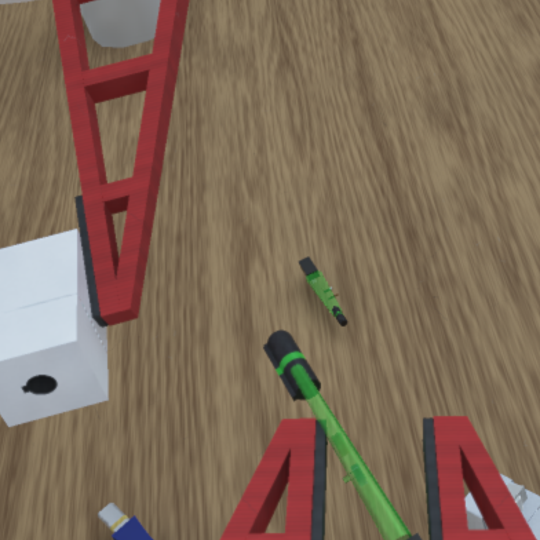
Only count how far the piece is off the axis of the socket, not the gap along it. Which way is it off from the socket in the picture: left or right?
Right
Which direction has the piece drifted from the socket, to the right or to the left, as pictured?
It has drifted to the right.
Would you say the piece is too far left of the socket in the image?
No
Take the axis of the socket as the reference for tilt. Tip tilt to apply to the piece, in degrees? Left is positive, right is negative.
-15°
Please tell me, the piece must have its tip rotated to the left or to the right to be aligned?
To the right.
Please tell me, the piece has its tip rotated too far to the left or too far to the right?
Too far to the left.
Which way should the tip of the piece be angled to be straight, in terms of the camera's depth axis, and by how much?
Toward the camera, 4°
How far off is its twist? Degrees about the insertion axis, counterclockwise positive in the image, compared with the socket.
+6
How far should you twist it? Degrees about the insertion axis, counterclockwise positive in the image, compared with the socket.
-6
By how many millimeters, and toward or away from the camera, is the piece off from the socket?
5.4 mm toward the camera.
